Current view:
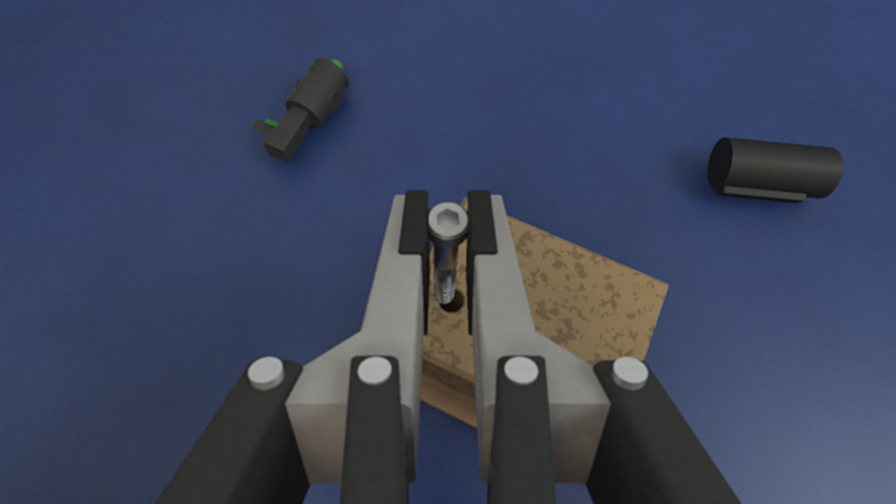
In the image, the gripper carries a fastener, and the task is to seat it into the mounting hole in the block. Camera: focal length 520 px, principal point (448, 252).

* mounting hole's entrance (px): (451, 299)
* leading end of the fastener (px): (443, 294)
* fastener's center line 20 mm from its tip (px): (445, 262)
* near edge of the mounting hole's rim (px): (450, 312)
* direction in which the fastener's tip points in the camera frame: [-0.03, 0.46, 0.89]
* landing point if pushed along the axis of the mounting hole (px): (443, 299)
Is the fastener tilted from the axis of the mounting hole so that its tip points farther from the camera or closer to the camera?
closer
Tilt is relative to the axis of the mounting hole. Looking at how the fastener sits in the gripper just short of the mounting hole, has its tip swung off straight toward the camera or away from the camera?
Its tip has swung 5° toward the camera.
